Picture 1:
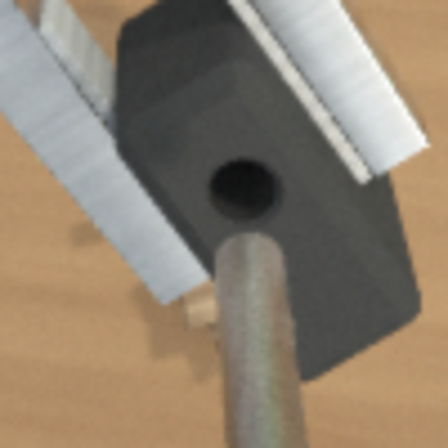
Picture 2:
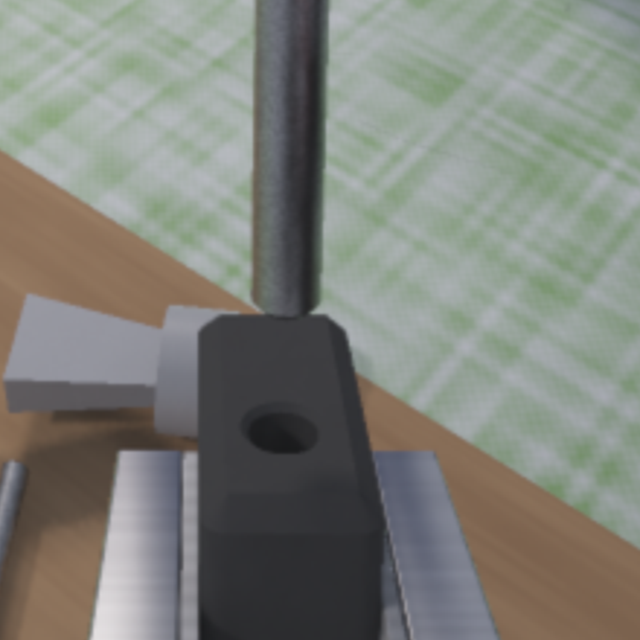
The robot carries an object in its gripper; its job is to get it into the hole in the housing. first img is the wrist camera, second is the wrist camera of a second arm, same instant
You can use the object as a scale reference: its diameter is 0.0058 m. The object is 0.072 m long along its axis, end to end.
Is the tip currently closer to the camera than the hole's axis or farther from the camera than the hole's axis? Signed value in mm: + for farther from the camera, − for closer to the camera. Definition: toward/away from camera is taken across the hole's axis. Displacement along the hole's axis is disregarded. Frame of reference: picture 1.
0.0
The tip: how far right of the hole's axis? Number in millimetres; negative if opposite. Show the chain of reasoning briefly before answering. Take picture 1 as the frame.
Tip at x=248, y=258, hole at x=242, y=194
Gap along the axis ≈ 11.2 mm
Pushed straight in, it lands at x=242, y=194
Its miss has a component of 0.0 px left
Scale that way ≈ 11.41 px/mm
Offset = 0.0 / 11.41 = 0.0 mm
Answer: 0.0
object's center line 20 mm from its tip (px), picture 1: x=262, y=397
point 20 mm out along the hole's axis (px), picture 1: x=254, y=315
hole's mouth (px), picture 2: x=283, y=427
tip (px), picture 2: x=285, y=308
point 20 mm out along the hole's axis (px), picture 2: x=287, y=210
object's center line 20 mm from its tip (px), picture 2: x=290, y=79
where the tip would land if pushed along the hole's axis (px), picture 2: x=283, y=427
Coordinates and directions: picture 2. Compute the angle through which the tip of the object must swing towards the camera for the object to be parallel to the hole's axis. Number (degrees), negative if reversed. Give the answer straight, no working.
0
